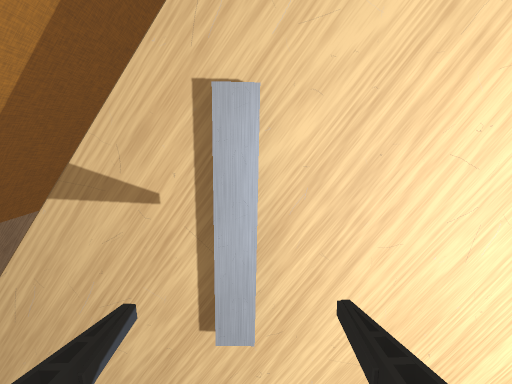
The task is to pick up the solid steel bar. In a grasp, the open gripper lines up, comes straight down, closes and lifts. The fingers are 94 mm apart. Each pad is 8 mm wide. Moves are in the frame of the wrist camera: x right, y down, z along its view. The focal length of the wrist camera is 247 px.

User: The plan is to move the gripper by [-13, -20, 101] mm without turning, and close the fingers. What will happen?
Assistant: The fingers miss it, and close on air.
